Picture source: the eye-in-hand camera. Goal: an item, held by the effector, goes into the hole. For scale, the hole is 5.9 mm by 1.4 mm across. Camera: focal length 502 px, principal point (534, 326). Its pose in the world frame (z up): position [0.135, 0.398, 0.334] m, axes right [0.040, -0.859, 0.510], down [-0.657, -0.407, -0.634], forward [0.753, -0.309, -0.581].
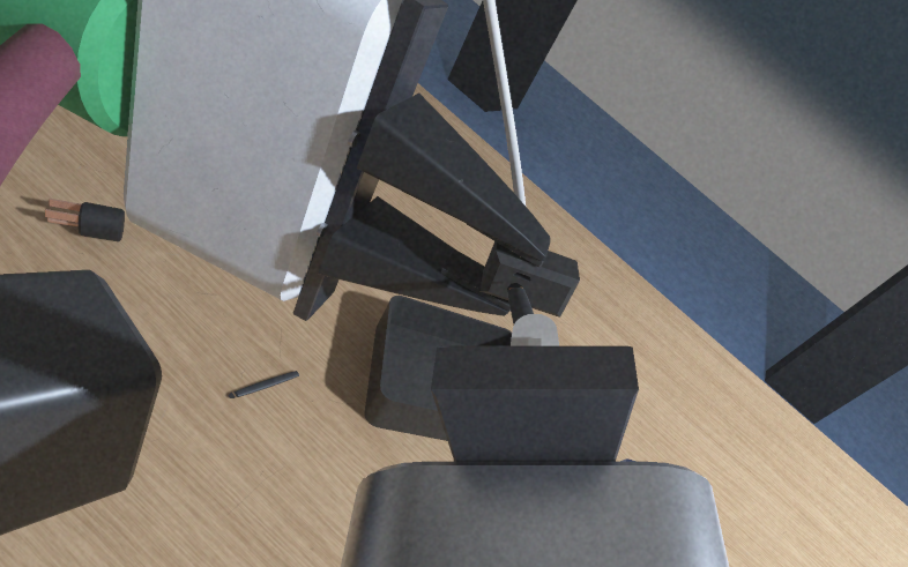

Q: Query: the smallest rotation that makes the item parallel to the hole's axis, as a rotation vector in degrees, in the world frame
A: [0, -8, -5]

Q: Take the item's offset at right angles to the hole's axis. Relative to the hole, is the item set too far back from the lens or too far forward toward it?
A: Too far back from the lens, 1.8 mm.

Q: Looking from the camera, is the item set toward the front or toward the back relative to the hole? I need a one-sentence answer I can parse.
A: It is set toward the back.

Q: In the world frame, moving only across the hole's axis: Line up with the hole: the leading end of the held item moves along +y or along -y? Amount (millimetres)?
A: 1.5 mm -y

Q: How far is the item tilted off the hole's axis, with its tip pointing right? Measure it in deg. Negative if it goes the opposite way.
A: -9

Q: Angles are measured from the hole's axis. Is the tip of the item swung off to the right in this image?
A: No.

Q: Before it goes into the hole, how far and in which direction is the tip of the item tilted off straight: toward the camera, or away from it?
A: 5° away from the camera

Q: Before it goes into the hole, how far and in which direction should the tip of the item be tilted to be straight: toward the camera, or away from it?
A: 5° toward the camera

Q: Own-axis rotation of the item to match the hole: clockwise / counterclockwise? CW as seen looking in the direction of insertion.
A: clockwise

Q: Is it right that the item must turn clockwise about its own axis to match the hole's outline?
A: yes

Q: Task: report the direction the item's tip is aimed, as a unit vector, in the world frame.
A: [0.97, 0.10, -0.23]

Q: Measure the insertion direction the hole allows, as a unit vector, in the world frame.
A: [1.00, 0.01, -0.09]

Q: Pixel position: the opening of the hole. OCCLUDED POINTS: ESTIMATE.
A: (522, 276)

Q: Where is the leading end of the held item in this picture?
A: (514, 283)

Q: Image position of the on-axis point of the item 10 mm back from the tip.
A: (518, 298)

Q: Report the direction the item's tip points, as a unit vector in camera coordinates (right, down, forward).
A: [-0.16, -0.53, 0.83]

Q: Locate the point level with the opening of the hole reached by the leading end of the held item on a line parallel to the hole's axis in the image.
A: (514, 280)
